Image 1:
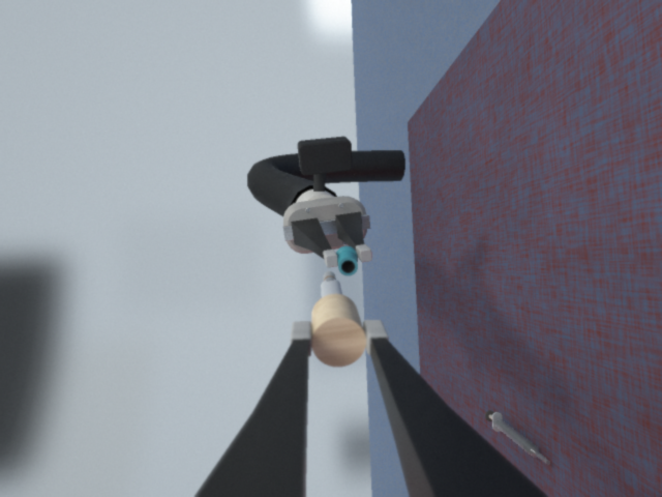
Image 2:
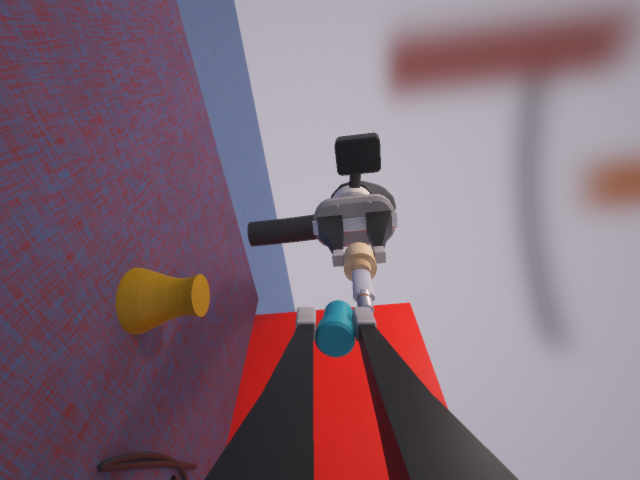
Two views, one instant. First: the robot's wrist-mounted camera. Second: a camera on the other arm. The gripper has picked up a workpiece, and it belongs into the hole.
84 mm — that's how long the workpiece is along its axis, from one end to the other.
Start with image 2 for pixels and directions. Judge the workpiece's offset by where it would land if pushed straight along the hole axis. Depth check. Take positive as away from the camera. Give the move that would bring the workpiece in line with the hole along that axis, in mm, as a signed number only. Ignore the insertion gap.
-2.3
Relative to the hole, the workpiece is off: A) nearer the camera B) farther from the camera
B
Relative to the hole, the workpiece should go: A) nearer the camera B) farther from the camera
A
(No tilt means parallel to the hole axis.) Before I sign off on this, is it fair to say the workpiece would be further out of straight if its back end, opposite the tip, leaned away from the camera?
No
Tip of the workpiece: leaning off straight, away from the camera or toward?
Away
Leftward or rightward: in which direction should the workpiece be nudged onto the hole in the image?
Leftward
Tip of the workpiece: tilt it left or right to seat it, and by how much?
Left by 3°
